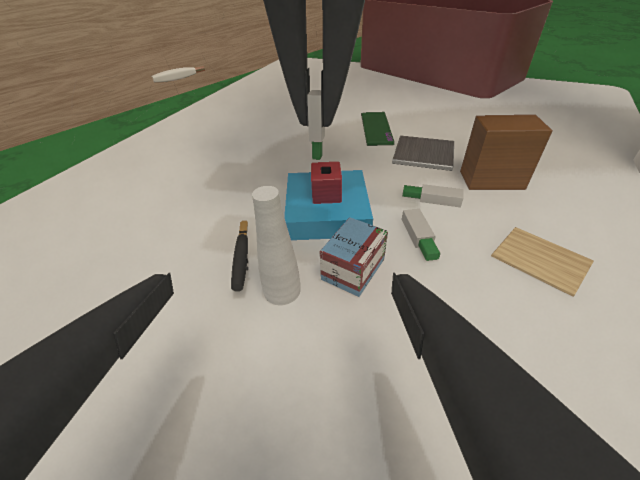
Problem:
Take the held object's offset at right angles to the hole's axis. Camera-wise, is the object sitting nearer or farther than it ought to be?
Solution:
farther
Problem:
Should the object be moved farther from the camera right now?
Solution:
No
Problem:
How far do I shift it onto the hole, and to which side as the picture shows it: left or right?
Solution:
5.0 mm to the right
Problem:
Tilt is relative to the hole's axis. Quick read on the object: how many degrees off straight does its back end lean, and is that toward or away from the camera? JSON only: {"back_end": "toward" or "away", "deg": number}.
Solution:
{"back_end": "away", "deg": 4.6}
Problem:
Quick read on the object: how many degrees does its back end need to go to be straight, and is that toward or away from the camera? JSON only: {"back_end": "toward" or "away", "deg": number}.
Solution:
{"back_end": "toward", "deg": 4.6}
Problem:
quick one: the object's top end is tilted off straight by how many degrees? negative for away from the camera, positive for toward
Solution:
-4.6°
